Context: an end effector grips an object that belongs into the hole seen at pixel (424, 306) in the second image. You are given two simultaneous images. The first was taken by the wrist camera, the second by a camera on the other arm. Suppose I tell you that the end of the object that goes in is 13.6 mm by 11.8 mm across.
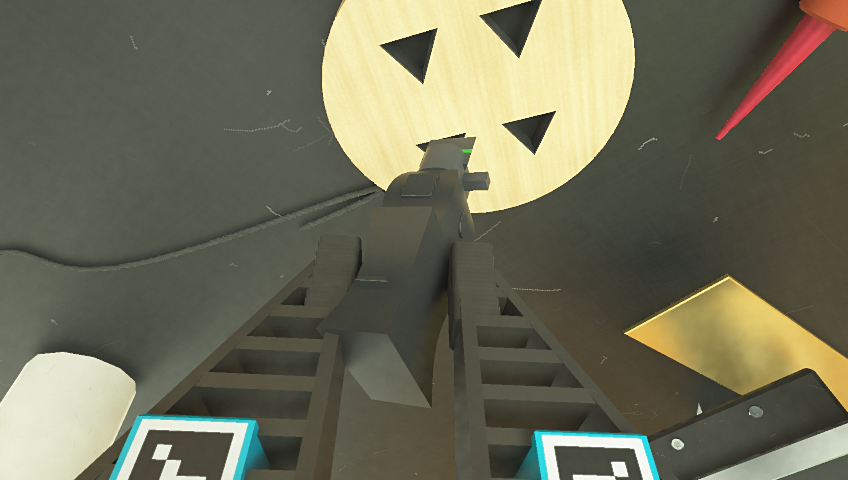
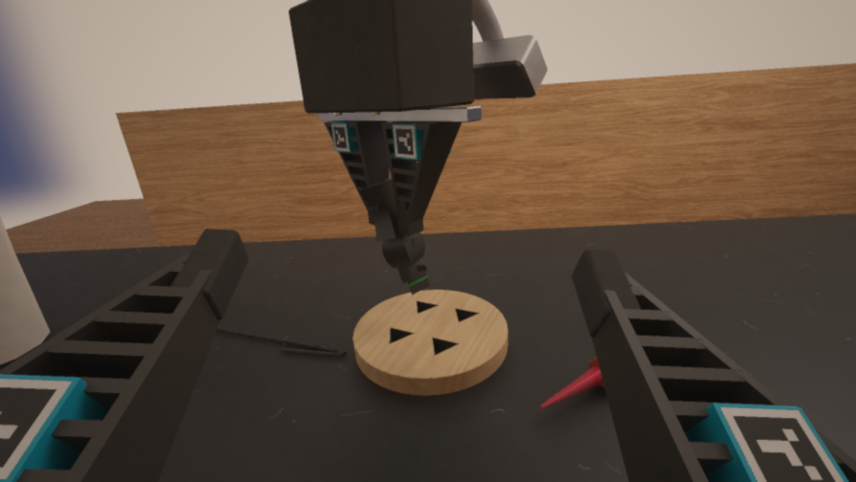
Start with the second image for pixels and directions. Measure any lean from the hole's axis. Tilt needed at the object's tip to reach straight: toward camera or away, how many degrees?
Away, 7.3°
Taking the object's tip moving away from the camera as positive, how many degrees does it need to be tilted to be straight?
7.3°
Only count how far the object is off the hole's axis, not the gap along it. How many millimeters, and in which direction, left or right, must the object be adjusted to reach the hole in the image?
3 mm, right
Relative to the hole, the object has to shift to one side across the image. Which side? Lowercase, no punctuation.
right
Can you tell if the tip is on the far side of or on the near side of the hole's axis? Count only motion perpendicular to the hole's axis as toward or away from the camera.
near side
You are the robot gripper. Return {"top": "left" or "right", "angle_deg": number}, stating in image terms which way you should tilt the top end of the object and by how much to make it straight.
{"top": "right", "angle_deg": 13.2}
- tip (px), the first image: x=456, y=149
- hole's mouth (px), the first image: x=413, y=53
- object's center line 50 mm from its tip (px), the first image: x=406, y=291
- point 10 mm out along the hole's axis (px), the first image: x=412, y=69
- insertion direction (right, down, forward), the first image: [0.01, -0.71, 0.70]
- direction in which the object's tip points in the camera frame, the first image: [0.26, -0.74, 0.62]
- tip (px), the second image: x=418, y=289
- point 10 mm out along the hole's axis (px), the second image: x=423, y=293
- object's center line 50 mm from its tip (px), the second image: x=392, y=213
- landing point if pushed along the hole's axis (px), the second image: x=420, y=323
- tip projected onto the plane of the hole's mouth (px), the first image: x=453, y=104
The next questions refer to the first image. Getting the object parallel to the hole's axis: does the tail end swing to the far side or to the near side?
near side
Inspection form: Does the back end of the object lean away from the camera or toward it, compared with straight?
The back end leans 4.3° away from the camera.
